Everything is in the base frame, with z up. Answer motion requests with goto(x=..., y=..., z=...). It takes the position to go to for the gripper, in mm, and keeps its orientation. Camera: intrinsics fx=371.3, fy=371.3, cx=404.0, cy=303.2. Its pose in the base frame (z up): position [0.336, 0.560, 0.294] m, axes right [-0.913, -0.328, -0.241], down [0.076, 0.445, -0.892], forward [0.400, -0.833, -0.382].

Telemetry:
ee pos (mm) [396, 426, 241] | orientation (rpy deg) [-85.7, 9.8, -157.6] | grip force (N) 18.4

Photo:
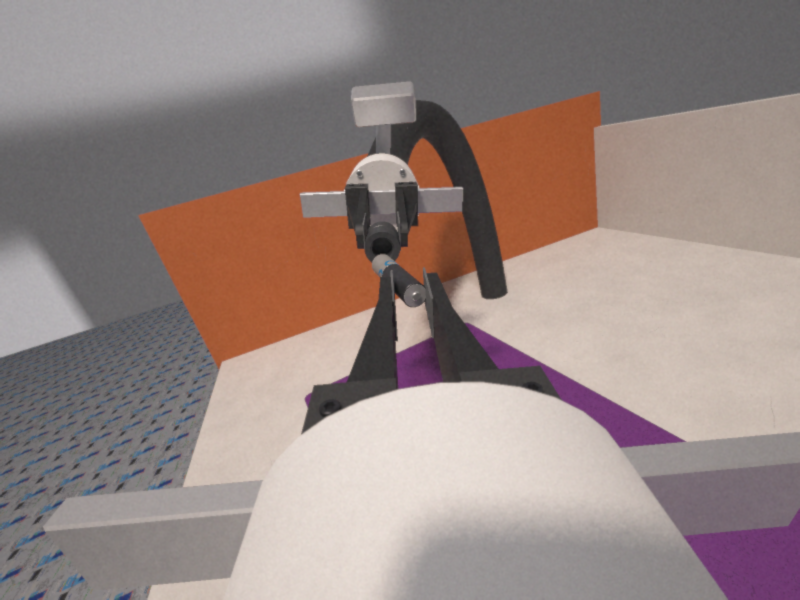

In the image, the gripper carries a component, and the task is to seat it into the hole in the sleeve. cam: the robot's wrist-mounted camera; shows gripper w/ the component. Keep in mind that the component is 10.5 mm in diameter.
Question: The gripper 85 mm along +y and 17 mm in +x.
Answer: goto(x=413, y=511, z=241)

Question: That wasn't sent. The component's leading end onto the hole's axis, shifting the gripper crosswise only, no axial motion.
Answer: goto(x=396, y=426, z=241)

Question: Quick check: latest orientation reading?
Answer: [-85.7, 9.8, -157.6]
